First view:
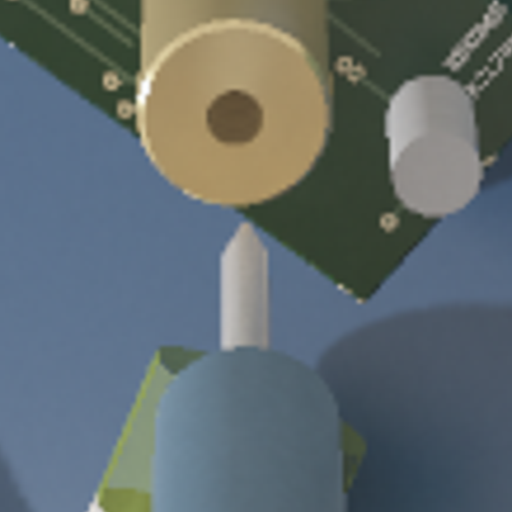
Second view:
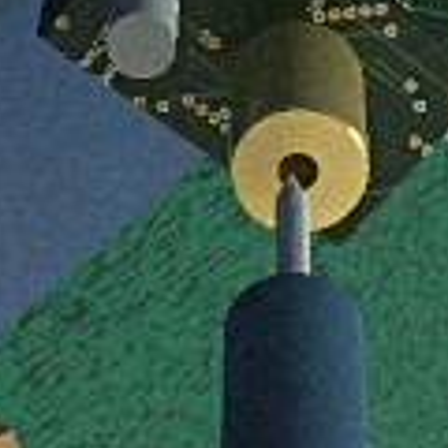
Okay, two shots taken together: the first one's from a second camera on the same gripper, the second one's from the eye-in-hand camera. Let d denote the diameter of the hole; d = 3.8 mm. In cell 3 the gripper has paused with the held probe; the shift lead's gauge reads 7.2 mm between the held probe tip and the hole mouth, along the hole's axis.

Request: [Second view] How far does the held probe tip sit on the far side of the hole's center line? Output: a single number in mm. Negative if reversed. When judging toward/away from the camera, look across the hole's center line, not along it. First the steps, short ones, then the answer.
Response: The second view: tip at (291, 176), hole at (298, 172)
The first view: tip at (245, 225), hole at (235, 118)
Let g be the gap along the axis, d the offset away from the second view's camera, and s the offset to the right in the second view
s ≈ -0.6 mm
In the second view it looks 0.3 mm out along the axis: 0.5 g + 0.87 d = 0.3
In the first view it looks 6.6 mm out along the axis: 0.45 g - 0.89 d + 0.01 s = 6.6
Solving: g = 7.2 mm, d = -3.8 mm
Answer: -3.8
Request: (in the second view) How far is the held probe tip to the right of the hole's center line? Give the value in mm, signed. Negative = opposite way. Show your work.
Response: Tip at (291, 176), hole at (298, 172)
Gap along the axis ≈ 7.2 mm
Pushed straight in, it lands at (290, 134)
Its miss has a component of 6.7 px to the left
Scale that way ≈ 10.94 px/mm
Offset = 6.7 / 10.94 = 0.6 mm
Answer: -0.6
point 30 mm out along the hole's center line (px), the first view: (236, 361)
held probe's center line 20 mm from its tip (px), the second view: (292, 303)
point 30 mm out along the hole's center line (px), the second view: (301, 361)
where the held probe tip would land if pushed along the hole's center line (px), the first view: (244, 170)
